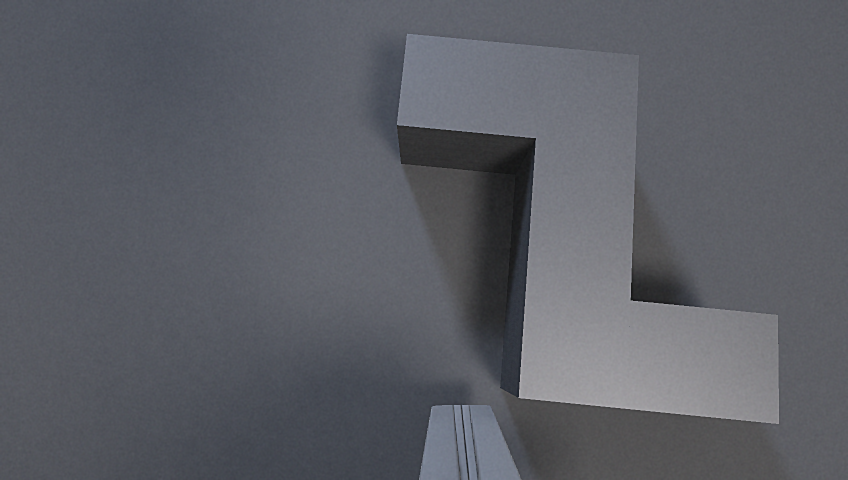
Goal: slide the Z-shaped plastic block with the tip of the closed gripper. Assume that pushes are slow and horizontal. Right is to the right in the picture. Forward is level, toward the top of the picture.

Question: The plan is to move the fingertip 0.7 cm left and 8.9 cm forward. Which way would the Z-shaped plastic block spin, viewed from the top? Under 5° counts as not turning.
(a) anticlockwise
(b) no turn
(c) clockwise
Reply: c
